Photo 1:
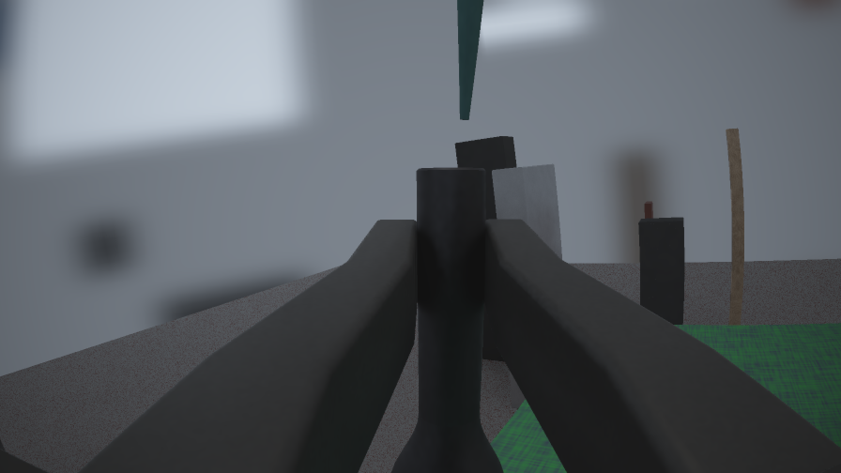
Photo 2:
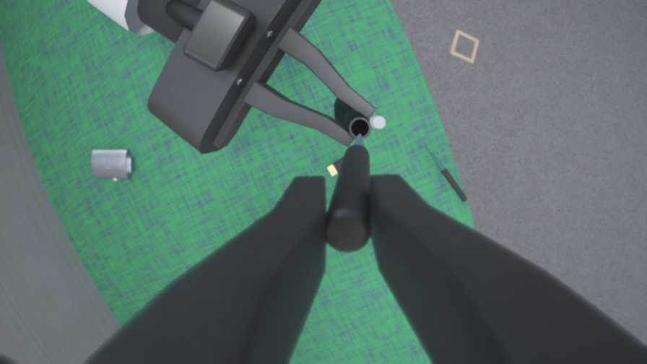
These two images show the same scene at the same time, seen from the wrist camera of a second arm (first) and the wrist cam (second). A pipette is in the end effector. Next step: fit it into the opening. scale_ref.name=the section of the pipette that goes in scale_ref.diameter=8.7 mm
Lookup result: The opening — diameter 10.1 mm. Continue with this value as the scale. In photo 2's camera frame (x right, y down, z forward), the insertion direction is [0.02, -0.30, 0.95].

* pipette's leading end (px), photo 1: [464, 119]
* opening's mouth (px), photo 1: [451, 168]
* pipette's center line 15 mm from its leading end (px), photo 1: [468, 42]
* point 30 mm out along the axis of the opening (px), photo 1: [448, 15]
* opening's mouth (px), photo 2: [359, 128]
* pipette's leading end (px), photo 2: [359, 135]
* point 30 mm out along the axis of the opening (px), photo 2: [365, 137]
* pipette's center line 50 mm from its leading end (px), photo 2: [356, 157]
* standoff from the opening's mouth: 9.3 mm
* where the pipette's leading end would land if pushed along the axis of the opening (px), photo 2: [358, 132]
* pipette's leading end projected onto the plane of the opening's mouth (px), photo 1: [464, 168]
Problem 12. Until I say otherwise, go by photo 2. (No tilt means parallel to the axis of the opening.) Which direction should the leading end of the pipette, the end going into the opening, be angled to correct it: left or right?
left
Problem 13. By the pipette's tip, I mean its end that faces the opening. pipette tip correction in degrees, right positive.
-6
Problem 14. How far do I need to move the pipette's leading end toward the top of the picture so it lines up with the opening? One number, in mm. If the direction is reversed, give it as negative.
2.6
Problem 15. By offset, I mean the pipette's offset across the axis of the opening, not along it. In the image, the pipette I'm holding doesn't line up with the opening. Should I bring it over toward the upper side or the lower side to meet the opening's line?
upper
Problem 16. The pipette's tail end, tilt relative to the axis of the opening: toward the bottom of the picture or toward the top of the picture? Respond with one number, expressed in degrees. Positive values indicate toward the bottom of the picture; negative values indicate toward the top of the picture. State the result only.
0
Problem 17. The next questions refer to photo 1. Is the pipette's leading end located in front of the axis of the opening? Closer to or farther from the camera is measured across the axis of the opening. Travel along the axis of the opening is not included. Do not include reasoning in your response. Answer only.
no
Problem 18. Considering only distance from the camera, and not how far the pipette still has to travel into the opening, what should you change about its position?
Move it closer to the camera
